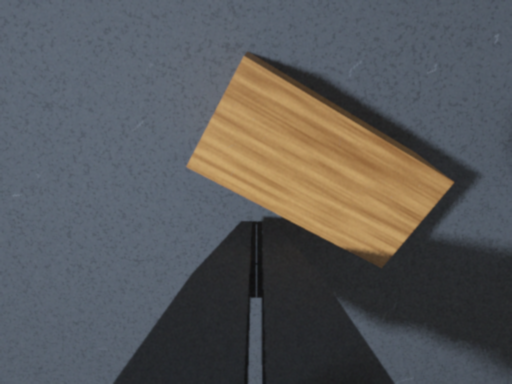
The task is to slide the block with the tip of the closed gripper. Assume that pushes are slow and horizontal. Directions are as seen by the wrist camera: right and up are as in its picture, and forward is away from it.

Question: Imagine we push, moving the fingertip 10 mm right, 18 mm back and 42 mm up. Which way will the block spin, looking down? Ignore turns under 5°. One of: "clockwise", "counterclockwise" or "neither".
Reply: clockwise

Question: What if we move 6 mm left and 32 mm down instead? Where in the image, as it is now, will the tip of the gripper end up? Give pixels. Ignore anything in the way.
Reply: (242, 312)

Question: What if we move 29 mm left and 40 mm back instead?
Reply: (165, 252)

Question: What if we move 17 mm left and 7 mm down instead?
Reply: (217, 253)

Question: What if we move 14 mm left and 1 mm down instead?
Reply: (224, 239)
